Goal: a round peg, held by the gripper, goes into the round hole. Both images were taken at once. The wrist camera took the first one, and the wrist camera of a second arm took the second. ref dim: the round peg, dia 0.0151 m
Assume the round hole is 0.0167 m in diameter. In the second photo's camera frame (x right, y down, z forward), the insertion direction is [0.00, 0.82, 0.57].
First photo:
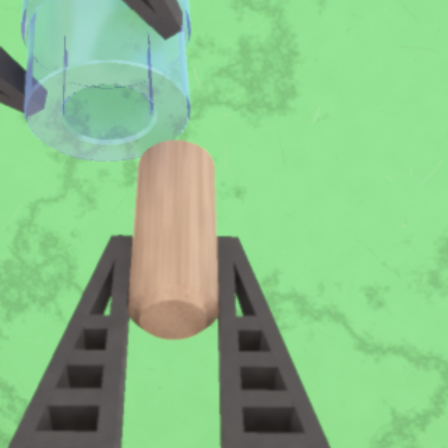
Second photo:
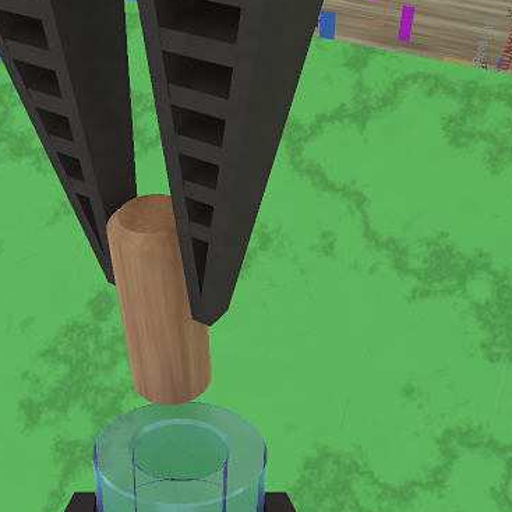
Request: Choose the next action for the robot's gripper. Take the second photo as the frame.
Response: Tilt the round peg's tail end 4° right and 13° away from the camera, pivoting on its tip. Move the round peg 1.2 mm right and 18.7 mm toward the camera. Then slide it straight in.
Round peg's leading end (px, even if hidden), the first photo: (176, 161)
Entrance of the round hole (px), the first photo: (108, 116)
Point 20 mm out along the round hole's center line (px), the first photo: (110, 209)
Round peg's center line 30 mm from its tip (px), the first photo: (174, 281)
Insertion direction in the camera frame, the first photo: [-0.07, -0.83, 0.55]
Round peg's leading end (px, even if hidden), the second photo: (172, 384)
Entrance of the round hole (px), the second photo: (180, 448)
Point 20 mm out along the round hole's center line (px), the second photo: (179, 347)
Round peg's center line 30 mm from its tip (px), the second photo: (157, 255)
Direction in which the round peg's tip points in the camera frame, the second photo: [0.07, 0.68, 0.73]
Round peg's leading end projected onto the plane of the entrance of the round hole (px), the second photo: (173, 390)
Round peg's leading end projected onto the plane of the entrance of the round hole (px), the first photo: (176, 156)

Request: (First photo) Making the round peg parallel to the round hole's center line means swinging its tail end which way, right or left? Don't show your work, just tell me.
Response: Right

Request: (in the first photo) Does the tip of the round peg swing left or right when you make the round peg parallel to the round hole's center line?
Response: Left

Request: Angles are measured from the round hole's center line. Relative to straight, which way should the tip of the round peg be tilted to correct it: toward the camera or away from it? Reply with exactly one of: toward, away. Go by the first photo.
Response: toward

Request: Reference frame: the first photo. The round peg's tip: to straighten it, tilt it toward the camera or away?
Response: Toward, by 13°.
